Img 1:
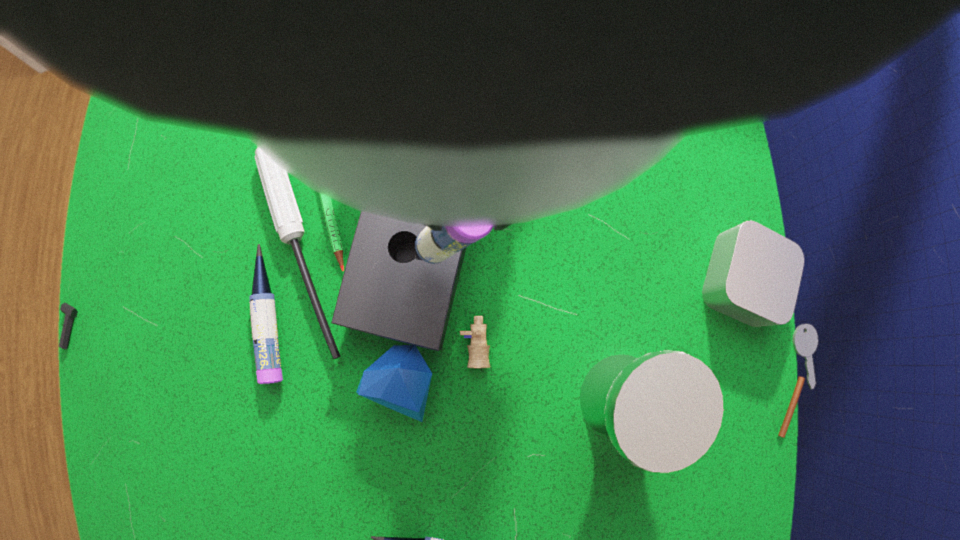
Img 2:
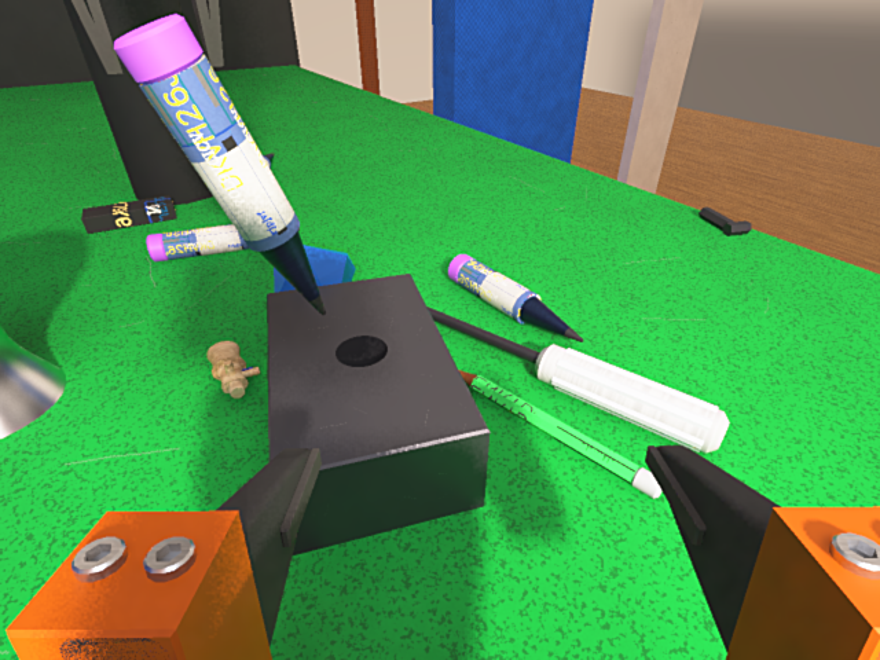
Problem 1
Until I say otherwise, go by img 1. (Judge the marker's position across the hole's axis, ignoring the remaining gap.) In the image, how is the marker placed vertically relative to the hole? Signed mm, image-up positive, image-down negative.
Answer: -8.8 mm
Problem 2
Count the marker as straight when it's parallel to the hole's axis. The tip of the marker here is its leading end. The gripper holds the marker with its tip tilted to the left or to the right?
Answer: The tip is tilted to the left.
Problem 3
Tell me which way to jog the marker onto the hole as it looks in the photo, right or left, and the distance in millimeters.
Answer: Left, 9.1 millimeters
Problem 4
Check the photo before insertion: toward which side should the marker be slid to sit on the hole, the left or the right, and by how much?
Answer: The left, 9.1 mm
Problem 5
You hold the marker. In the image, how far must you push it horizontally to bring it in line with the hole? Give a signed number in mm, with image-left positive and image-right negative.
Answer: +9.1 mm
